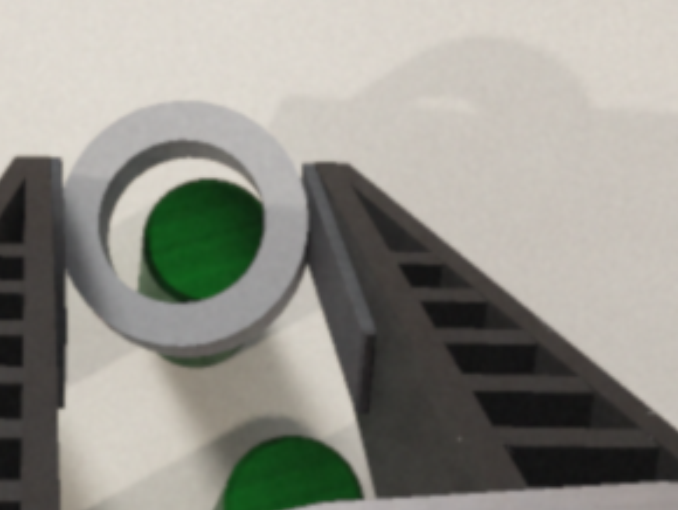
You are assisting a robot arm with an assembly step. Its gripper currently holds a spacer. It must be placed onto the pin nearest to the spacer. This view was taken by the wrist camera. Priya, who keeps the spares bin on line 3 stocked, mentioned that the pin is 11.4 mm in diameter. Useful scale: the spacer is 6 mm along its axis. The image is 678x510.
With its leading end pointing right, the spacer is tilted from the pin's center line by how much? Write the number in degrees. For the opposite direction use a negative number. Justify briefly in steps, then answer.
Leading end at (189, 237)
10 mm back along its center line: (175, 209)
If it were straight, that would be at (195, 203)
The difference has a component of 18.2 px left
At about 13.03 px/mm, that's 18.2 / 13.03 = 1.4 mm
Its top leans asin(1.4 / 10) = 8° that way, so its leading end points right
Final answer: 8
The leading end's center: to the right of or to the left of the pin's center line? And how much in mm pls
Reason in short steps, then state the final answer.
Leading end at (189, 237), pin at (210, 240)
Gap along the axis ≈ 1.6 mm
Pushed straight on, it lands at (188, 242)
Its miss has a component of 21.5 px left
Scale that way ≈ 12.12 px/mm
Offset = 21.5 / 12.12 = 1.8 mm
Final answer: left, 1.8 mm
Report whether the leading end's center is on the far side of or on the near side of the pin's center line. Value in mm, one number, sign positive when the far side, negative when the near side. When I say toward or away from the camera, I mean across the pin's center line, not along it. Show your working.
Leading end at (189, 237), pin at (210, 240)
Gap along the axis ≈ 1.6 mm
Pushed straight on, it lands at (188, 242)
Its miss has a component of 5.6 px to the near side
Scale that way ≈ 11.7 px/mm
Offset = 5.6 / 11.7 = 0.5 mm
Final answer: -0.5
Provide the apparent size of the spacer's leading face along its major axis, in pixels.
242 px
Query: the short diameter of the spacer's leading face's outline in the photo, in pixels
234 px
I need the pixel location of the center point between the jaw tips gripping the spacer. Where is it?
(180, 194)
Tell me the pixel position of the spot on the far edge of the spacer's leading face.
(210, 121)
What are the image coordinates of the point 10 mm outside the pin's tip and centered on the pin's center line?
(217, 208)
